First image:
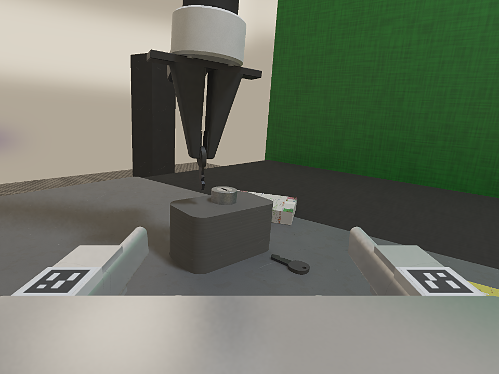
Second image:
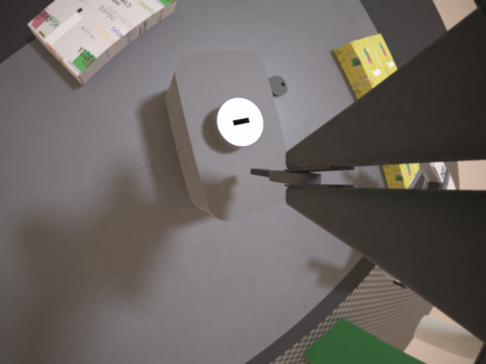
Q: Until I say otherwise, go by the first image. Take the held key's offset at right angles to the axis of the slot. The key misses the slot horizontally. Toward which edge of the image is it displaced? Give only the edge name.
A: left
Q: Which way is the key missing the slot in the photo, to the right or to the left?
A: It's missing it to the left.
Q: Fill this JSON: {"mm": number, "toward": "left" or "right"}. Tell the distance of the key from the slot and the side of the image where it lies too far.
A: {"mm": 20.4, "toward": "left"}
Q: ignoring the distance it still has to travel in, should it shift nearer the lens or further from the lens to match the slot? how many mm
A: further from the lens, 14.7 mm
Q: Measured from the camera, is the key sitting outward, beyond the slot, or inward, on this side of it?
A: Inward
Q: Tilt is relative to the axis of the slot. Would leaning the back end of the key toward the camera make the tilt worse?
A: Yes
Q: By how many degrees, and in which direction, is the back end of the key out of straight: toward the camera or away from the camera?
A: 3.4°, toward the camera
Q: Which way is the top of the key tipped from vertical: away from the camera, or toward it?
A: toward
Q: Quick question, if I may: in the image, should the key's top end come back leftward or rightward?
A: It should come back 3.4° rightward.
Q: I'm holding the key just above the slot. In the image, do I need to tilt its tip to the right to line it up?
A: No
